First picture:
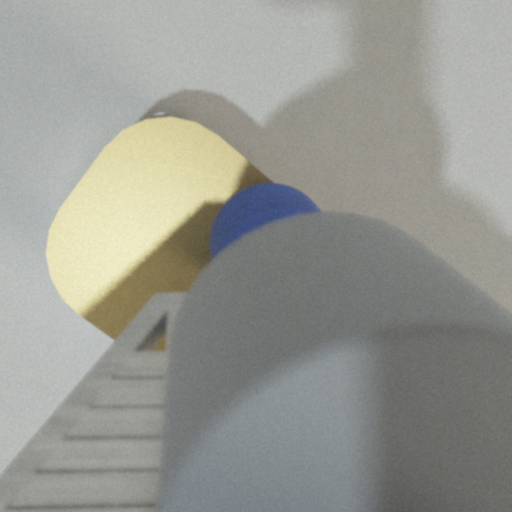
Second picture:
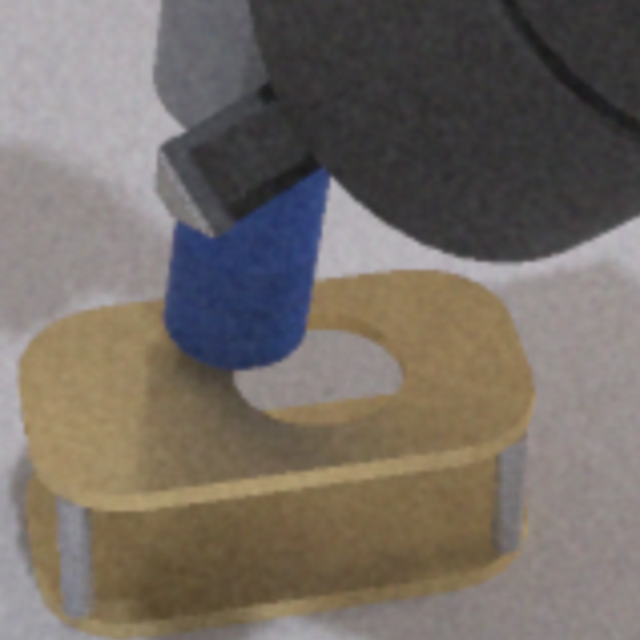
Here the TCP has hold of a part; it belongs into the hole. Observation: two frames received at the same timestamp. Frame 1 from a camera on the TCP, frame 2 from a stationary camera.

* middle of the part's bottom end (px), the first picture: [268, 242]
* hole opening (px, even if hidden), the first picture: [271, 322]
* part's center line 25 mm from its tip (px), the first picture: [288, 287]
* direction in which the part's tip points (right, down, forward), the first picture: [-0.08, -0.39, 0.92]
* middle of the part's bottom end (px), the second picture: [235, 319]
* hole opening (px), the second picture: [319, 368]
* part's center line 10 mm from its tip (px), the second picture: [241, 273]
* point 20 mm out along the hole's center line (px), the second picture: [320, 269]
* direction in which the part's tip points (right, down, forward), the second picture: [-0.19, 0.79, 0.58]
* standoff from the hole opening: 2 mm
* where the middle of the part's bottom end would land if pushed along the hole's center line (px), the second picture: [235, 327]
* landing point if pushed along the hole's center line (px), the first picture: [268, 240]
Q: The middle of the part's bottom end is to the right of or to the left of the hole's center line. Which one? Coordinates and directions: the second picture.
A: left
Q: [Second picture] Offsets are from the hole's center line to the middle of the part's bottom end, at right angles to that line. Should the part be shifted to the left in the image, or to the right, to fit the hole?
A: It should be shifted to the right.
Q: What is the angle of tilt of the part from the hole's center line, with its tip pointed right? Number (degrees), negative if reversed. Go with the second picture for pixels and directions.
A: -6
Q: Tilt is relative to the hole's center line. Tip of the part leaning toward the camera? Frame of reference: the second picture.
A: No
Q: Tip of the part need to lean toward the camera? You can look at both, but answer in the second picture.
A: Yes
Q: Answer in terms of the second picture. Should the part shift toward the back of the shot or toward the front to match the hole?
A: Toward the front
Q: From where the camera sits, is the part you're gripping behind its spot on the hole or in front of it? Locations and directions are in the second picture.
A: Behind
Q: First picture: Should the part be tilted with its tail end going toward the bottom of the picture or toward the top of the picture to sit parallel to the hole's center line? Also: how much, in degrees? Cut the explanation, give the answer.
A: 7 degrees up
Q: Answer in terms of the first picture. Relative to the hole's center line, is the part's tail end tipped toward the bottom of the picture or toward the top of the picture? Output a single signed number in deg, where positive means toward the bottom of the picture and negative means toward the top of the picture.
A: 7
